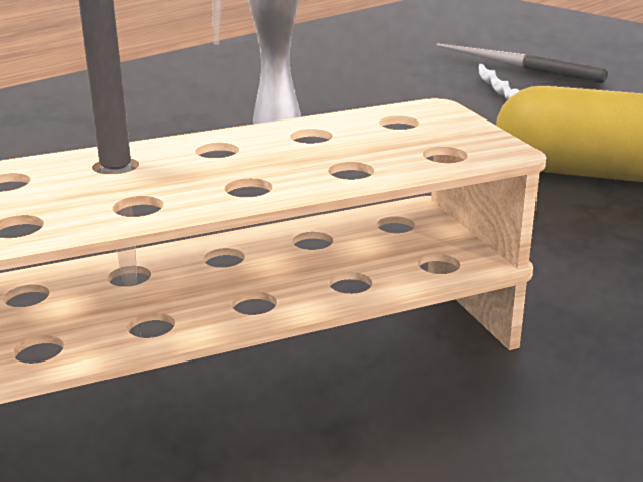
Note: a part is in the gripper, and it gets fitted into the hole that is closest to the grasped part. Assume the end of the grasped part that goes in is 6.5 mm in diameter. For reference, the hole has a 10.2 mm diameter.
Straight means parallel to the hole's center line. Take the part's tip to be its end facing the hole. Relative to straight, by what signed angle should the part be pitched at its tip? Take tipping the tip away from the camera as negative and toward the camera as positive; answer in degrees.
-9°
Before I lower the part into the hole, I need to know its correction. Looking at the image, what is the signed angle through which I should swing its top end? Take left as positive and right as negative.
6°
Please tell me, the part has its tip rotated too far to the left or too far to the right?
Too far to the left.
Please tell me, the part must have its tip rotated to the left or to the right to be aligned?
To the right.
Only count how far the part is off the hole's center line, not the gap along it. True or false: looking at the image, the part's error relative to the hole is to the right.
True
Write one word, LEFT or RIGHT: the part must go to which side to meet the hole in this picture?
LEFT
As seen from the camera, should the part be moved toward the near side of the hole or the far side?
far
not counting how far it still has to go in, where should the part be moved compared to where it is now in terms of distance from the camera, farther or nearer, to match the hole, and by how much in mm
farther, 3.8 mm
